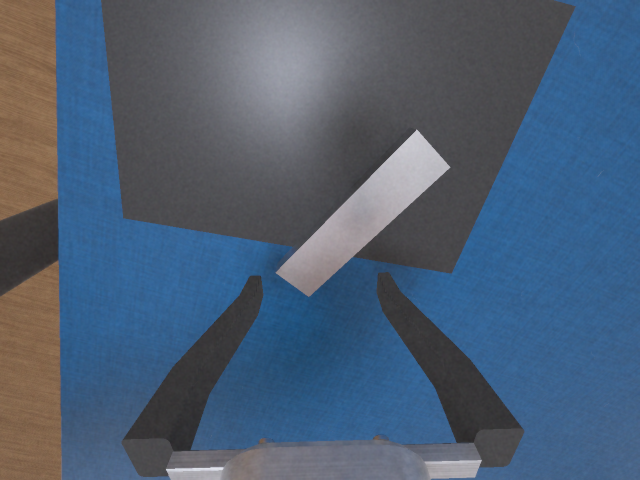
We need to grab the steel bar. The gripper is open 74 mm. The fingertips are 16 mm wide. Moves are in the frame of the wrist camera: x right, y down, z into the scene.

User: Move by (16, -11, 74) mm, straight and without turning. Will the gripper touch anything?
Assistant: Yes

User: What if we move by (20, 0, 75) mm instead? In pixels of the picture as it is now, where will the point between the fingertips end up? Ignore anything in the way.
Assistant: (342, 271)
